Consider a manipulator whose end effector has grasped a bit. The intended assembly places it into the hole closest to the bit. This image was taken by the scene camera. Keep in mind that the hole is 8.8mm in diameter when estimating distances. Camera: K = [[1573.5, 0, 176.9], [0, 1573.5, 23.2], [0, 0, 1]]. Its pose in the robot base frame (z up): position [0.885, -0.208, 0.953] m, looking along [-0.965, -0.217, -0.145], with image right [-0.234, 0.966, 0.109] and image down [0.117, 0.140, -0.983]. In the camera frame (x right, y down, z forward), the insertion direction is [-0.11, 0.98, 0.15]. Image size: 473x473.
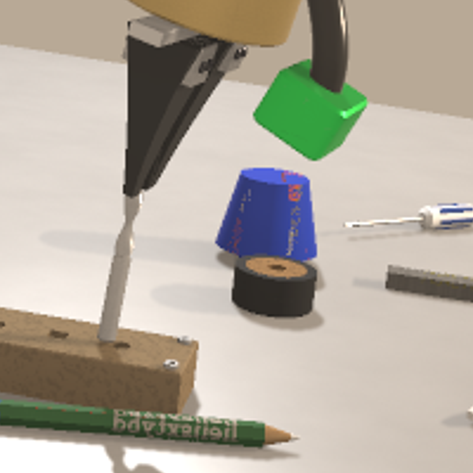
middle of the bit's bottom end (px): [105, 340]
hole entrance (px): [120, 345]
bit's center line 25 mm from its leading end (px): [117, 282]
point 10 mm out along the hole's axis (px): [122, 322]
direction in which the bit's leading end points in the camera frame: [-0.19, 0.98, -0.07]
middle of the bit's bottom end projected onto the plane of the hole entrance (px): [105, 343]
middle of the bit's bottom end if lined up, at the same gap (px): [120, 342]
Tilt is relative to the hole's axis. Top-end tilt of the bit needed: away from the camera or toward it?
The top end needs tilting 12° toward the camera.
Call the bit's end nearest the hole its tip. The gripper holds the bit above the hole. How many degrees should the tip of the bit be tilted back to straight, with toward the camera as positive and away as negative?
-12°
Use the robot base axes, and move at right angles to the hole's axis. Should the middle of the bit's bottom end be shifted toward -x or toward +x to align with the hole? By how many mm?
Unclear from this view: somewhere between 5.0 mm -x and 6.0 mm +x. I'd look again from closer, or from another side.
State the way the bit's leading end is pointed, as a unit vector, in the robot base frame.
[0.23, -0.03, -0.97]
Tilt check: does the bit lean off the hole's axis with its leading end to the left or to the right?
left
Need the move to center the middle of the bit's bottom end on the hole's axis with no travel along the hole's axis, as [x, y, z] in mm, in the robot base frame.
[-1.5, 6.1, 0.0]
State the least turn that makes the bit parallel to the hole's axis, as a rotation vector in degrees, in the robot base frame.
[2, 13, 0]
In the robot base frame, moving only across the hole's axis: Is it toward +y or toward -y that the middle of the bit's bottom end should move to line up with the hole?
+y
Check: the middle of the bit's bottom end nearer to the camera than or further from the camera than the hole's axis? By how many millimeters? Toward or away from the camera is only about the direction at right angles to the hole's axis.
Can't tell exactly from this view: probably between 6.0 mm nearer and 7.0 mm further. I'd look again from closer, or from another side.
